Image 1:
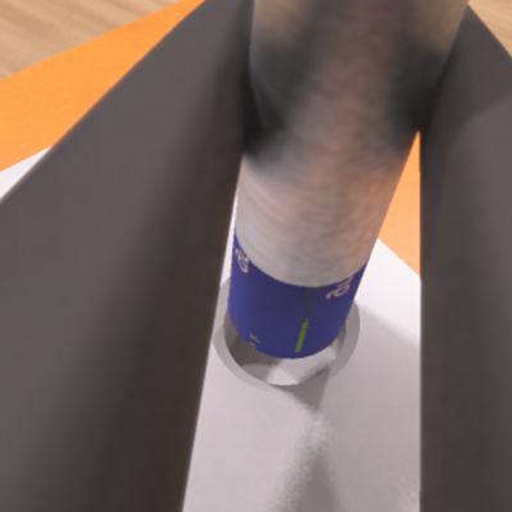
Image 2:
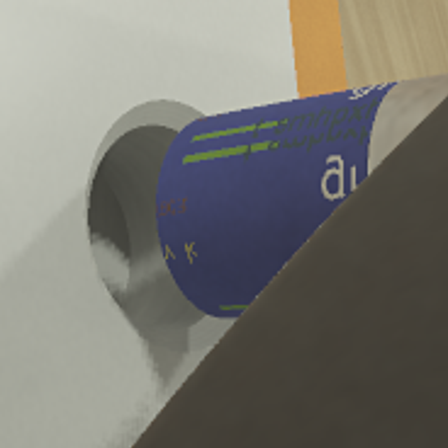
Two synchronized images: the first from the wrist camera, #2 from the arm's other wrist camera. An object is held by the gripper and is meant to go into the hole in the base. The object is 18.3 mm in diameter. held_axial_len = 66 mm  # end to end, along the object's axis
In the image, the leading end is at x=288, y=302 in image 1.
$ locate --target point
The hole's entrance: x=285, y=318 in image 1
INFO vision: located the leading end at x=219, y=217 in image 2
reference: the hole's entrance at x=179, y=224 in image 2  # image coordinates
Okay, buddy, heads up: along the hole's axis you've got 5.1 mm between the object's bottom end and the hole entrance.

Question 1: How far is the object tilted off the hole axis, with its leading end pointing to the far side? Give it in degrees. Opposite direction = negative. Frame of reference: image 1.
-1.0

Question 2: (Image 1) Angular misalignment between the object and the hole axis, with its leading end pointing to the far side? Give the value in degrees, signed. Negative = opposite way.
-1.0

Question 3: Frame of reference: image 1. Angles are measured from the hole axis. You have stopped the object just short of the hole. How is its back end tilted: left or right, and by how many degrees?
Right, 4.0°

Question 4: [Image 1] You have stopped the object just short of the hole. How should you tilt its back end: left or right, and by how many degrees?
Left, 4.0°
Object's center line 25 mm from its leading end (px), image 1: x=310, y=205
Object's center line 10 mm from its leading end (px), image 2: x=308, y=205
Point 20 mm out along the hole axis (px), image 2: x=349, y=194
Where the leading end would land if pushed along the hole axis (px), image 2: x=181, y=224
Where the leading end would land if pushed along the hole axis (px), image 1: x=286, y=317
